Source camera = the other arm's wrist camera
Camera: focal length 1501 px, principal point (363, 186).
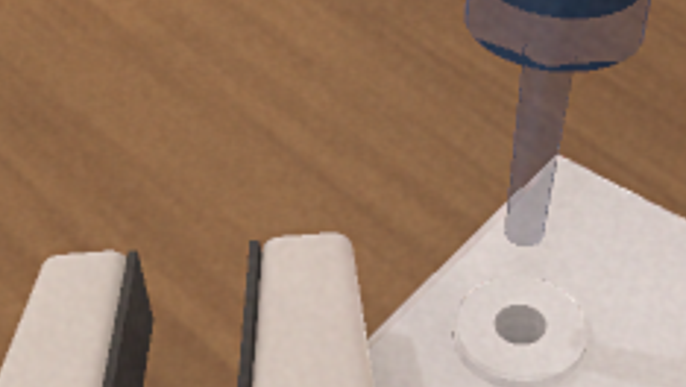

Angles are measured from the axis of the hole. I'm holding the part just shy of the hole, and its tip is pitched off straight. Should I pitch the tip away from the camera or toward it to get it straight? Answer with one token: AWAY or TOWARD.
AWAY
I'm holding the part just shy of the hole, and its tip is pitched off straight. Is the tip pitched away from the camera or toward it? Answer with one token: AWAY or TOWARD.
TOWARD
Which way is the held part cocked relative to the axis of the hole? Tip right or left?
left
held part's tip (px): (523, 234)
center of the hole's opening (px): (520, 324)
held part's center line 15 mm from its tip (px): (542, 106)
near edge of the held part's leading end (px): (522, 246)
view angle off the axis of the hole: 40°
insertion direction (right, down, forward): [0.01, 0.70, 0.71]
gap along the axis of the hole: 12.1 mm
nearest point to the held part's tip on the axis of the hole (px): (528, 242)
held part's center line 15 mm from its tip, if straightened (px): (534, 118)
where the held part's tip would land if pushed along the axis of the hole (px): (516, 315)
